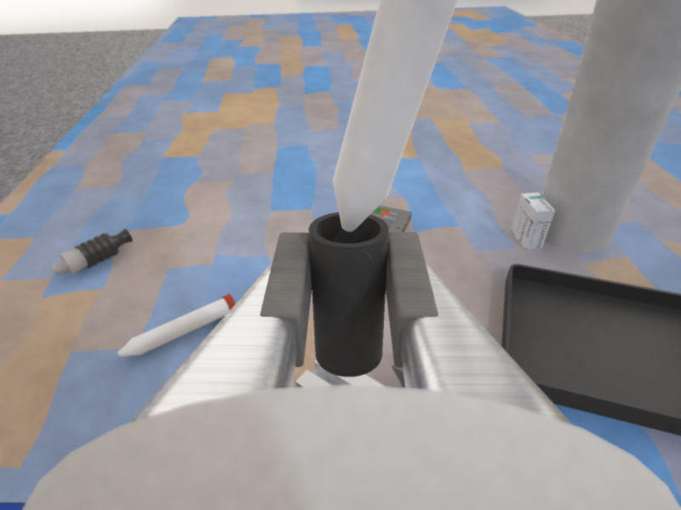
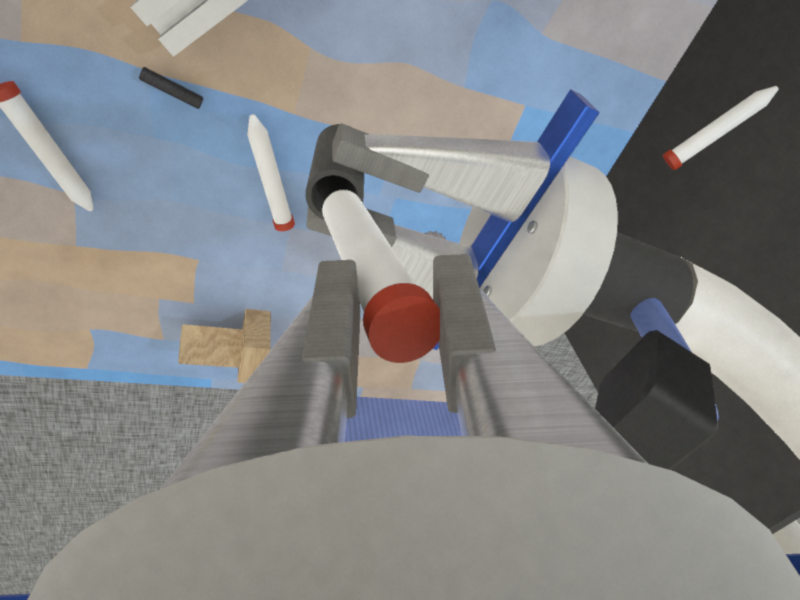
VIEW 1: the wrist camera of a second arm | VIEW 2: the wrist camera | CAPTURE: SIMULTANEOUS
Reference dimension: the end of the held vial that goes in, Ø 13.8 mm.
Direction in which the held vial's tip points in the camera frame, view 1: [-0.23, 0.76, 0.61]

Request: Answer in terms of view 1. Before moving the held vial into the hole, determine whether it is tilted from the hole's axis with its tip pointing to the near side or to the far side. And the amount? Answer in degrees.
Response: 8.4° to the far side

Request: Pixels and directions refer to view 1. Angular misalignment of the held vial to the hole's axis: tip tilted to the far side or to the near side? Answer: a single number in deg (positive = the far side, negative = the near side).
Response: +8.4
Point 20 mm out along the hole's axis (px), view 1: (348, 153)
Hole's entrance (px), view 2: (334, 196)
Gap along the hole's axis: 0.6 mm
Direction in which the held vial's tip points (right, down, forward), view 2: [-0.27, -0.47, 0.84]
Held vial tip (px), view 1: (348, 227)
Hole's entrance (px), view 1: (348, 228)
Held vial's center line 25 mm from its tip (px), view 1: (375, 139)
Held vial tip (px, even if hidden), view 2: (336, 198)

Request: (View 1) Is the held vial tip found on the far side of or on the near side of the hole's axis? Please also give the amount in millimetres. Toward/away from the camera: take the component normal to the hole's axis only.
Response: 1.0 mm to the near side

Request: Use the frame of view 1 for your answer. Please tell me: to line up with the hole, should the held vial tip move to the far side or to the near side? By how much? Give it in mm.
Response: 1.0 mm to the far side
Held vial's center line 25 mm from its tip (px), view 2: (349, 222)
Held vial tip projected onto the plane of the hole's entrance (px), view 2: (337, 198)
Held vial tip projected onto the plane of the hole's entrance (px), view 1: (348, 229)

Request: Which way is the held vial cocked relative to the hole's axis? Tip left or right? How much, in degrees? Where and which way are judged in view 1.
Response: 14.3° left
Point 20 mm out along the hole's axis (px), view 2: (330, 225)
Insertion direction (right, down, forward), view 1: [0.01, 0.86, 0.50]
